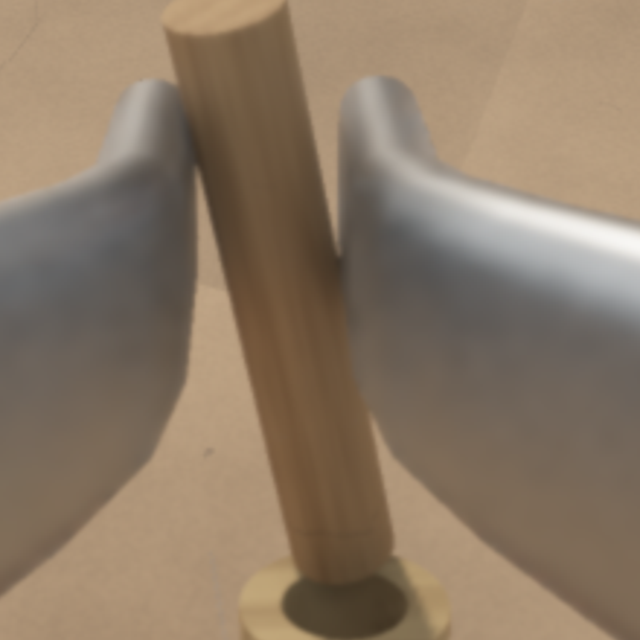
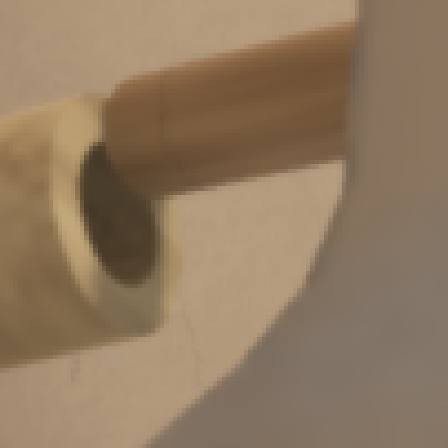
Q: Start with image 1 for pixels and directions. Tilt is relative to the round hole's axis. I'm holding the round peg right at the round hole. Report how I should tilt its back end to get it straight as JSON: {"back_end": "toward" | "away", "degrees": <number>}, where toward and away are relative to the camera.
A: {"back_end": "away", "degrees": 12}
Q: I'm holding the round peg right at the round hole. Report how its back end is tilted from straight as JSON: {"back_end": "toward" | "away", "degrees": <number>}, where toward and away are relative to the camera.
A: {"back_end": "toward", "degrees": 12}
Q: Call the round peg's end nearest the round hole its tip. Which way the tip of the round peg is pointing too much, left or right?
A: It points too much to the right.
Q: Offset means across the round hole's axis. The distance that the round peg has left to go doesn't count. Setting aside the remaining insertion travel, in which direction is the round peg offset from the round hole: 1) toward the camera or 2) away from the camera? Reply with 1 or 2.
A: 2
